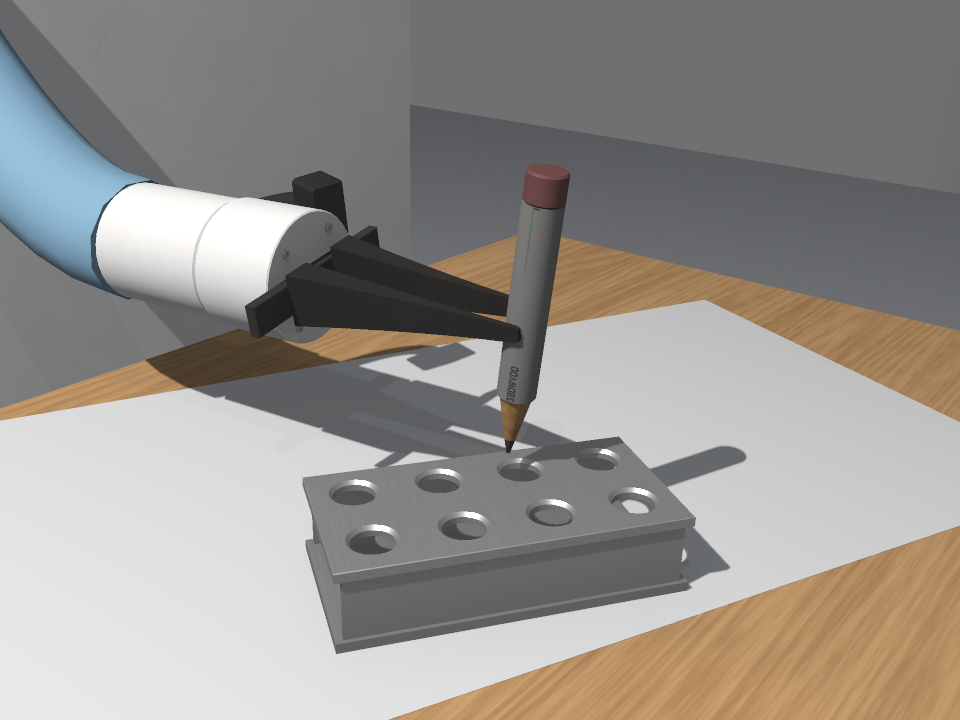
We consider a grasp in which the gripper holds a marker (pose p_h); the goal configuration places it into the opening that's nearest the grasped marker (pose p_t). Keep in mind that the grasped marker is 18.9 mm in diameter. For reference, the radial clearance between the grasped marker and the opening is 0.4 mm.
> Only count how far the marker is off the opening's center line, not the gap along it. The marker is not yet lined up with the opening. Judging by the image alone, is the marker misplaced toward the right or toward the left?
Toward the left
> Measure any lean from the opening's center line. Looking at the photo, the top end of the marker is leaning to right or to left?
right
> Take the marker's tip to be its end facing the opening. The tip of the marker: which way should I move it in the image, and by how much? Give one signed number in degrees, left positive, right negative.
-5°
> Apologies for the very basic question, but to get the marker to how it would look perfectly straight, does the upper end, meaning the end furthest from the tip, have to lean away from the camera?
Yes
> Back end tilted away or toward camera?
toward
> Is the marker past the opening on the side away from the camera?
Yes
